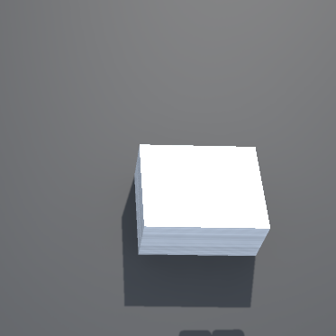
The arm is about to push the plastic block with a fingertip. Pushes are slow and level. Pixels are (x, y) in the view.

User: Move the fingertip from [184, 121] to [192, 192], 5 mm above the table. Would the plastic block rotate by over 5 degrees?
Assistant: No.
